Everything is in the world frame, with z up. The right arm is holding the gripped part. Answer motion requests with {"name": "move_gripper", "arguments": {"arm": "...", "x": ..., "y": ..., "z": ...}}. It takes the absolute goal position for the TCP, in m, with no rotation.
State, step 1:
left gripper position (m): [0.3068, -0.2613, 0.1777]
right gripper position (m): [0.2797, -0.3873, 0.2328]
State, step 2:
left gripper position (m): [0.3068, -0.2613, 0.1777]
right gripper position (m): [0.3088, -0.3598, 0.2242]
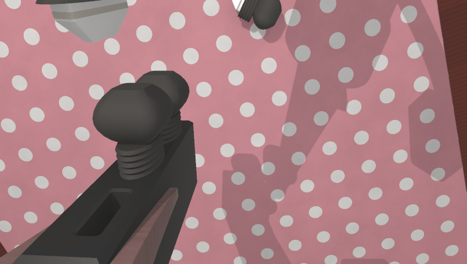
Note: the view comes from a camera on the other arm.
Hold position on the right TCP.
{"name": "move_gripper", "arguments": {"arm": "right", "x": 0.3088, "y": -0.3598, "z": 0.2242}}
